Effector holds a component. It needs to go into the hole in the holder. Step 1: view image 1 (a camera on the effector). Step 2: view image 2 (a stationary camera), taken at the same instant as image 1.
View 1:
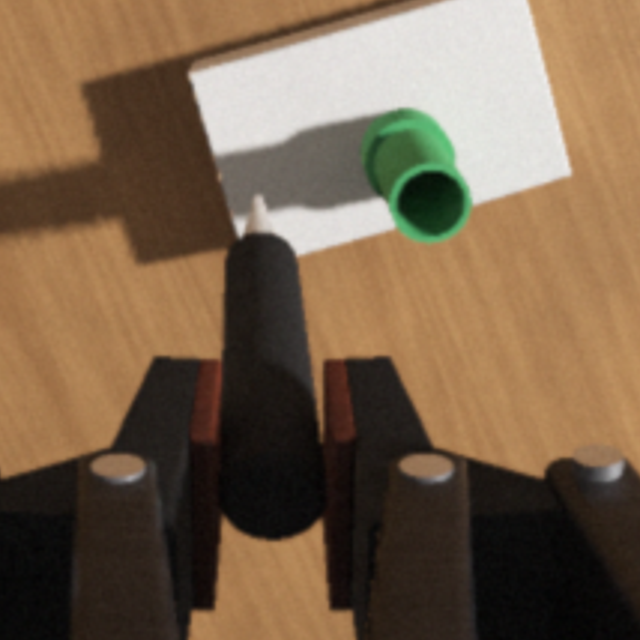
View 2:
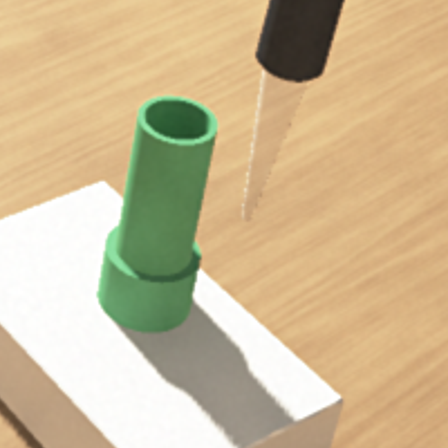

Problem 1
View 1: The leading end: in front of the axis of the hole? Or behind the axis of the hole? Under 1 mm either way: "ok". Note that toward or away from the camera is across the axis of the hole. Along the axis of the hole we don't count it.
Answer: in front

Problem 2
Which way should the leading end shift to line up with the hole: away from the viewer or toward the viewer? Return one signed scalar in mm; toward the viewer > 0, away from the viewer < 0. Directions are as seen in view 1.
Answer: -9

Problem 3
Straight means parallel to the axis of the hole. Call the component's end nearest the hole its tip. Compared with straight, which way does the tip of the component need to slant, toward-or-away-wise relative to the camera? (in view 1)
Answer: Away from the camera

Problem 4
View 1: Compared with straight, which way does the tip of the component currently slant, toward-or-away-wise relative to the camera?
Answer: Toward the camera
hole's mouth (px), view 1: [430, 203]
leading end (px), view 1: [257, 199]
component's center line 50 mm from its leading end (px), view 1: [263, 308]
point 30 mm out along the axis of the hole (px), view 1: [454, 250]
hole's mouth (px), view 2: [177, 119]
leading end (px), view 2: [246, 218]
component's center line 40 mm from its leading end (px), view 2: [300, 23]
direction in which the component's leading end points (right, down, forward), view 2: [-0.13, 0.86, 0.50]
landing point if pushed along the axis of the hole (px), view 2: [244, 228]
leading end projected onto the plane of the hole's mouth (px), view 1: [257, 196]

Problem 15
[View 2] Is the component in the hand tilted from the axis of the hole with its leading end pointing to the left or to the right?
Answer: left

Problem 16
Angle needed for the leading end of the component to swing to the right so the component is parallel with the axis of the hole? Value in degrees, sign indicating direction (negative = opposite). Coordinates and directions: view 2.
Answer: 2
